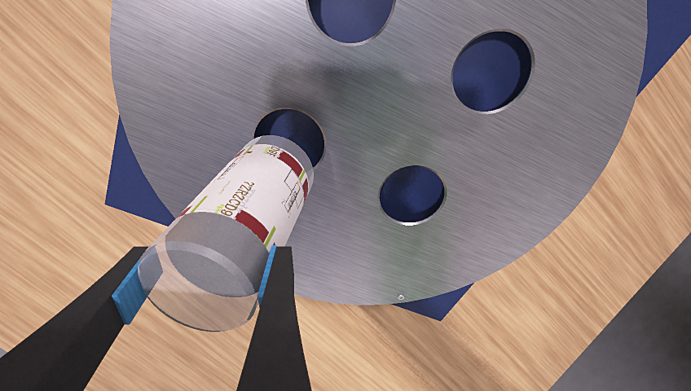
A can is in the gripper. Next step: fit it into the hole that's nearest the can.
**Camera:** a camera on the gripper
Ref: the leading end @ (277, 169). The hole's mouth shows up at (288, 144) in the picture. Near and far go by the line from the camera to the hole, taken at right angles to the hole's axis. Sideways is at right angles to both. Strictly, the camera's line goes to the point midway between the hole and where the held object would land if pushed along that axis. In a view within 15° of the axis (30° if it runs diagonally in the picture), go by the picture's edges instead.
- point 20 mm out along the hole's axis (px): (284, 156)
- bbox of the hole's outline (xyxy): [253, 109, 324, 175]
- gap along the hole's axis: 37.1 mm
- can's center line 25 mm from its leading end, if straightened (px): (269, 191)
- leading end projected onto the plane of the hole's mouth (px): (286, 144)
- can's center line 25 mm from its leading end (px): (262, 192)
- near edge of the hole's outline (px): (300, 112)

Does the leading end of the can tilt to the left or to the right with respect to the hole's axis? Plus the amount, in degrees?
7 degrees right

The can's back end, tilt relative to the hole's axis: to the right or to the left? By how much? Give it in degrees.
7 degrees left

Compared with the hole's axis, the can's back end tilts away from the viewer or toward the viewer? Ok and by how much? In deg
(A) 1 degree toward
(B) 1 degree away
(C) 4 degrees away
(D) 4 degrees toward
C

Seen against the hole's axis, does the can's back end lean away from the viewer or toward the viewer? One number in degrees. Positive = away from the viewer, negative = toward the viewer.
4
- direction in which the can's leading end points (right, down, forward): [0.14, -0.51, 0.85]
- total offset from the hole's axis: 1.5 mm
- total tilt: 8 degrees
